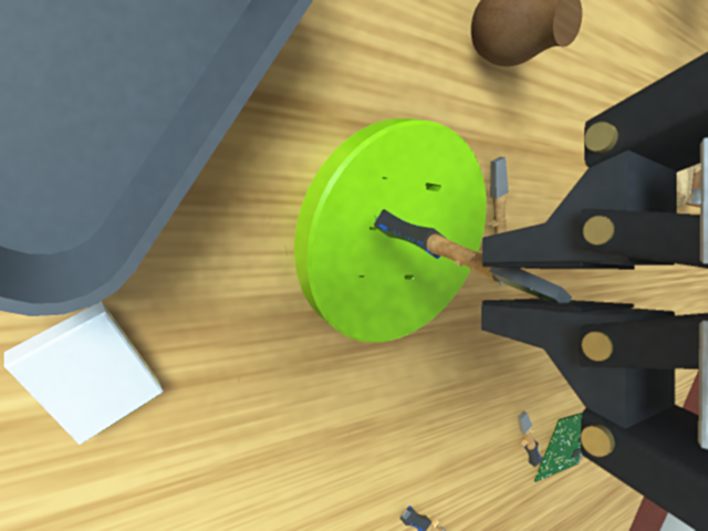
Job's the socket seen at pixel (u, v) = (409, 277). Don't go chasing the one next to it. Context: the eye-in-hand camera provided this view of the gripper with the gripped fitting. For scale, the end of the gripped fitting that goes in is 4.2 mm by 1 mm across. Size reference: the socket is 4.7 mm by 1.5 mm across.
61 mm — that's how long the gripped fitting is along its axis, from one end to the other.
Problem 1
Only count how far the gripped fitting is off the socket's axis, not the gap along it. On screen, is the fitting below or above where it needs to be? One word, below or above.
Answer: above
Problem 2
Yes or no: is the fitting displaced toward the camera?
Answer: Yes
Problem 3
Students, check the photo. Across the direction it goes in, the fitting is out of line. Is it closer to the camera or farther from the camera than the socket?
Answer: Closer
